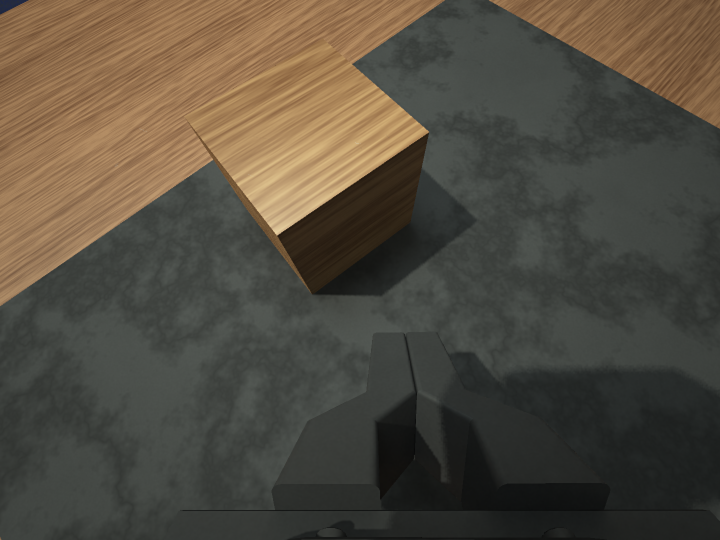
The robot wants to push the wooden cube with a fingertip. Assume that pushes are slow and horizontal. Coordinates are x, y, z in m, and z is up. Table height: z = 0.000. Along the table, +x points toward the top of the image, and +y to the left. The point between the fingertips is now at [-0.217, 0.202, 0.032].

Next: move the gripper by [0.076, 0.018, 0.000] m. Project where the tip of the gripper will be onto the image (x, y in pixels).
[351, 167]

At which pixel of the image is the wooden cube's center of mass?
[317, 178]

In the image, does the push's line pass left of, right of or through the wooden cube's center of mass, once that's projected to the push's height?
Right of it

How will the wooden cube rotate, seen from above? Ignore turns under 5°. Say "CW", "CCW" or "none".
CCW
